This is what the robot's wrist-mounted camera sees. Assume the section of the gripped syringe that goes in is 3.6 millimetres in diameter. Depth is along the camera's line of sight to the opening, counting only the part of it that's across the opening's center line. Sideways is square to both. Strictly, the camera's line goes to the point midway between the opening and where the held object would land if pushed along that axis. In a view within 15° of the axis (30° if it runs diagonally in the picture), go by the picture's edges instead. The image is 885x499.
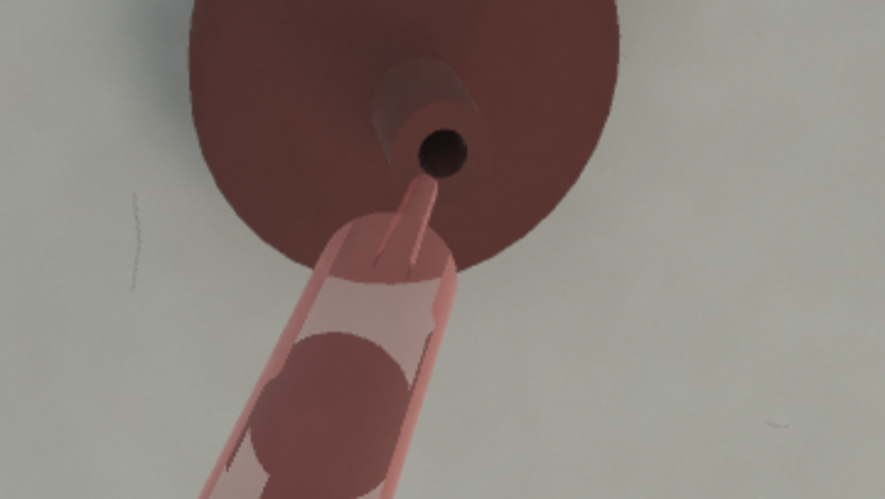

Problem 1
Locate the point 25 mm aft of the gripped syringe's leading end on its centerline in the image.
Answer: x=385, y=283
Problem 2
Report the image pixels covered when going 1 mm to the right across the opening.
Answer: 8.9
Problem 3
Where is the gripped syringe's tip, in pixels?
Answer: x=423, y=188
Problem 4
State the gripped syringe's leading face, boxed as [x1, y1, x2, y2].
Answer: [409, 174, 437, 202]
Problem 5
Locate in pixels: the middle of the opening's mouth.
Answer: x=442, y=153
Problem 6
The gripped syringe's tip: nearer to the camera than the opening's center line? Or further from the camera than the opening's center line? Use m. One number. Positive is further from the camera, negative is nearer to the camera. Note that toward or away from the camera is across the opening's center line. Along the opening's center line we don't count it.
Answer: -0.0068
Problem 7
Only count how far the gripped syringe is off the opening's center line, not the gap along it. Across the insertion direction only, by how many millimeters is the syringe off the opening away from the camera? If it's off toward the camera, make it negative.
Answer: -6.8 mm
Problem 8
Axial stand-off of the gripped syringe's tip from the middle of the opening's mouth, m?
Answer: 0.0275 m
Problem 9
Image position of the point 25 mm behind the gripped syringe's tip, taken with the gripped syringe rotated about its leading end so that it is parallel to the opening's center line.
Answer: x=462, y=274
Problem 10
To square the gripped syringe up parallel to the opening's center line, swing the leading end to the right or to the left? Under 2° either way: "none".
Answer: left
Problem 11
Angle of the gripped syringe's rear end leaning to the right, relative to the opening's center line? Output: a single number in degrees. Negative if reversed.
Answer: -14
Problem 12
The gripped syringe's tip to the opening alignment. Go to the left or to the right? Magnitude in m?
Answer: 0.0034 m right
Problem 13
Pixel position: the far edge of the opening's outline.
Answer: x=453, y=174
